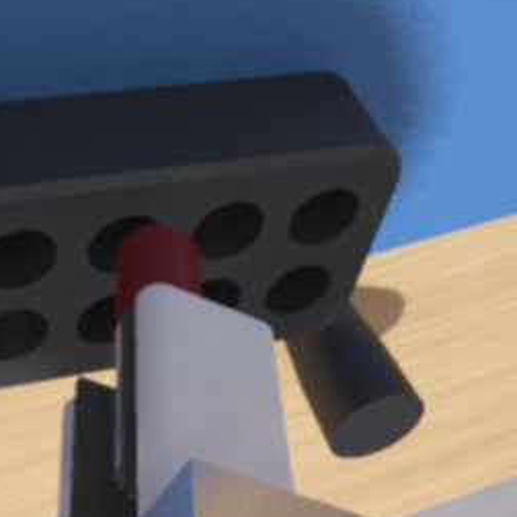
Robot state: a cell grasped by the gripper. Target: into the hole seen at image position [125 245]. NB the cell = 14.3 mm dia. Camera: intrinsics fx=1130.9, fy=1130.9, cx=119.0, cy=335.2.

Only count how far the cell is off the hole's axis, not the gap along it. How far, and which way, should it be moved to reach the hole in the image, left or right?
4.3 mm left
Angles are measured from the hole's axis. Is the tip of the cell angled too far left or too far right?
Too far right
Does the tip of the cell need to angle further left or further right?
Further left
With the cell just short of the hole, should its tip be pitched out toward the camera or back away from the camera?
Out toward the camera
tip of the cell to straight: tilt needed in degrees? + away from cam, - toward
-14°
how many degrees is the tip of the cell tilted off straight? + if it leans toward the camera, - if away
-14°
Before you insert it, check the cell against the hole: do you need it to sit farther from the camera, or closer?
Farther
